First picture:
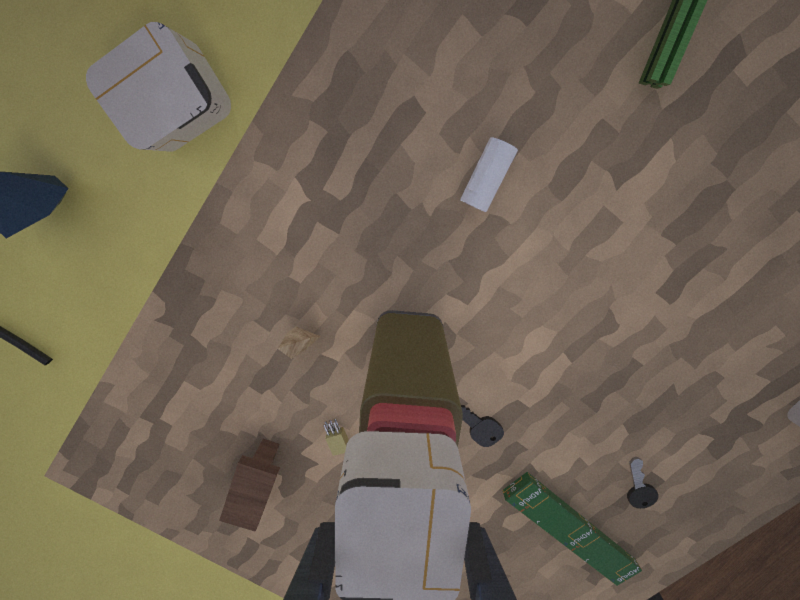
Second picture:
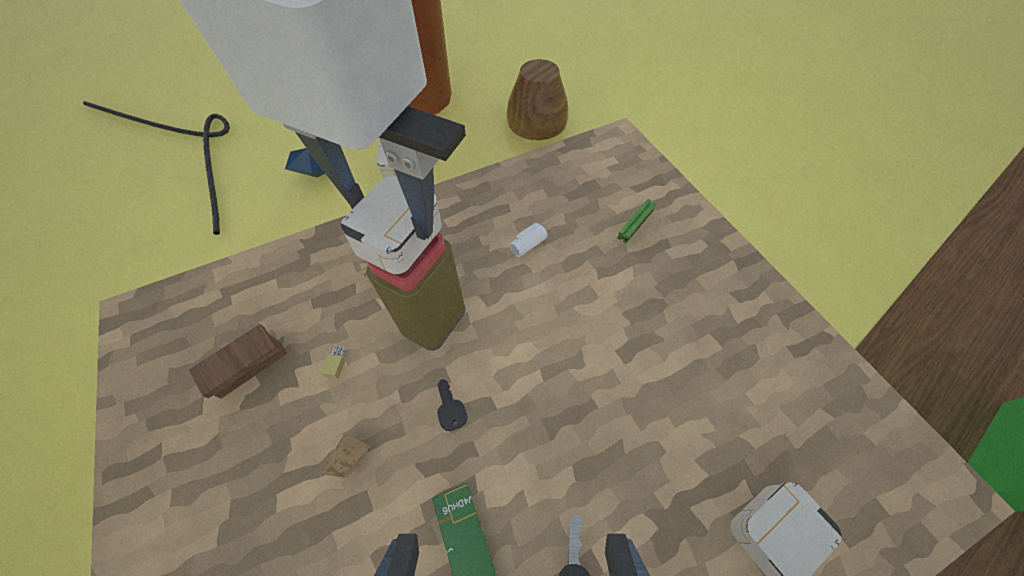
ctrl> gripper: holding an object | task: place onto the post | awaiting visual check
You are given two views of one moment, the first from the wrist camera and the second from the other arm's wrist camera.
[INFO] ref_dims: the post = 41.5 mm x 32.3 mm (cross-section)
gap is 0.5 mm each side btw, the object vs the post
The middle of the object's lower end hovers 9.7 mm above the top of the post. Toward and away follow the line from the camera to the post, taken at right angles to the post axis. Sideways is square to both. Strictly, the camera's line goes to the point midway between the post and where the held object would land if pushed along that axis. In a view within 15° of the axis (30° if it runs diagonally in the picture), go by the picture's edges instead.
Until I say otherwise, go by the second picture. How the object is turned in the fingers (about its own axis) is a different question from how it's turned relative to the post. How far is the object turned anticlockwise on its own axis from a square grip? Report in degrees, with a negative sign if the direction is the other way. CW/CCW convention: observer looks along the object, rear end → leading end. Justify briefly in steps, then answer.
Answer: Across its leading end, its midline runs from [374, 264] to [421, 211]
Square in the fingers, that would run from [375, 265] to [419, 210]
So it's rolled about 3° clockwise
Final answer: -3

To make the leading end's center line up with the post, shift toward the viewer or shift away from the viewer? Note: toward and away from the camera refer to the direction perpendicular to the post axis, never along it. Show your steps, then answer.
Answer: The second picture: leading end at [398, 236], post at [405, 248]
The first picture: leading end at [399, 488], post at [407, 468]
Let g be the gap along the axis, d the offset away from the second picture's camera, and s the offset to the right in the second picture
s ≈ -1.1 mm
In the second picture it looks 8.2 mm out along the axis: 0.63 g + 0.78 d = 8.2
In the first picture it looks 6.1 mm out along the axis: 0.7 g - 0.46 d - 0.55 s = 6.1
Solving: g = 9.6 mm, d = 2.7 mm
Final answer: toward

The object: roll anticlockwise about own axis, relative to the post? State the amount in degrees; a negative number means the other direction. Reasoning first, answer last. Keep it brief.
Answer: Across its leading end, its midline runs from [374, 264] to [421, 211]
Matched to the post, that would run from [373, 264] to [422, 211]
So it's rolled about 2° anticlockwise
Final answer: +2

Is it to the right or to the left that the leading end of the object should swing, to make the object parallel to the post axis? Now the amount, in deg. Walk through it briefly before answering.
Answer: Leading end at [398, 236]
20 mm back along its center line: [391, 214]
If it were straight, that would be at [390, 214]
The difference has a component of 1.1 px to the right
At about 1.82 px/mm, that's 1.1 / 1.82 = 0.6 mm
Its rear end leans asin(0.6 / 20) = 2° that way, so its leading end points to the left
Final answer: 2 degrees right

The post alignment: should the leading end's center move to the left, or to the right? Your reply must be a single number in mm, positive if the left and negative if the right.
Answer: -1.1

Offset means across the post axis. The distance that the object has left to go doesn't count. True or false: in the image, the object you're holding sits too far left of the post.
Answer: True
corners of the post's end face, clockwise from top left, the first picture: [367, 419], [458, 427], [443, 513], [362, 507]
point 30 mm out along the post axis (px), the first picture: [407, 546]
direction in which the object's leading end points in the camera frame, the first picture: [-0.01, -0.32, 0.95]
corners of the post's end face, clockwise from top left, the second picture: [405, 216], [445, 236], [405, 284], [363, 262]
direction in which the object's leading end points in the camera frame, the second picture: [-0.02, 0.51, 0.86]
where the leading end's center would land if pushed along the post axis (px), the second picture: [402, 246]
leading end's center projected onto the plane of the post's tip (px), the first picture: [400, 466]
